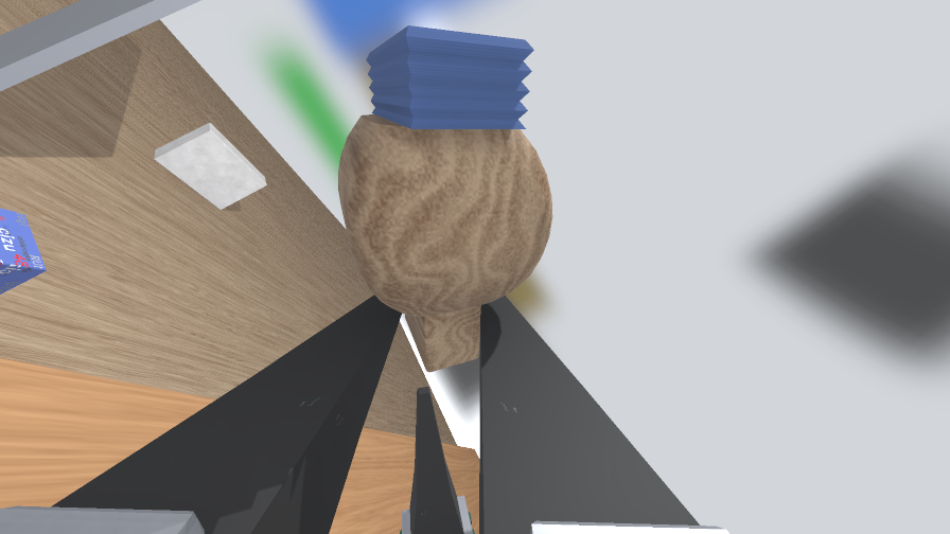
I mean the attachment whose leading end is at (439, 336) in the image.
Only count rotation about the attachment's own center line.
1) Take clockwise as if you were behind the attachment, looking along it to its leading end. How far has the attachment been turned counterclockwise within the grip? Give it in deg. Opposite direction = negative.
24.7
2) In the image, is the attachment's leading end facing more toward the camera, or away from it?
Away
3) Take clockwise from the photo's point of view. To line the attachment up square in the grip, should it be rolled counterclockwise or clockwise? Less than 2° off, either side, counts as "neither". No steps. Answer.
Clockwise
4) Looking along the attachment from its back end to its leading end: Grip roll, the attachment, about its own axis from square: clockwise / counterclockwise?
Counterclockwise
